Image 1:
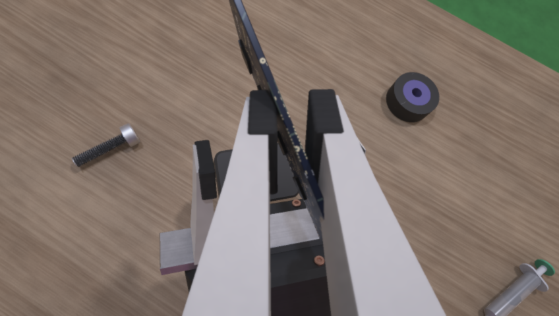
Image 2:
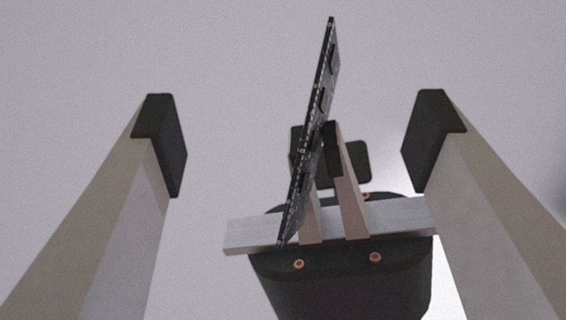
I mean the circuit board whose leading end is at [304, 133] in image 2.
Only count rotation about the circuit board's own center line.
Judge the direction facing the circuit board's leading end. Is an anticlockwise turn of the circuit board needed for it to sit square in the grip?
yes
